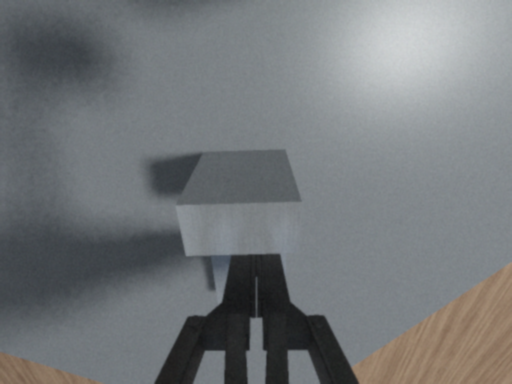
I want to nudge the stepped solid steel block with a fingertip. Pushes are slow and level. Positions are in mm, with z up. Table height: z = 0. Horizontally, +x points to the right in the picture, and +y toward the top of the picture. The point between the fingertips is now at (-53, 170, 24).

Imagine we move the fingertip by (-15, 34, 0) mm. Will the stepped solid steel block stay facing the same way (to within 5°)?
Yes

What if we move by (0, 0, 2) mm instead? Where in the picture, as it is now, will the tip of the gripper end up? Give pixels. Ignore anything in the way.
(255, 257)
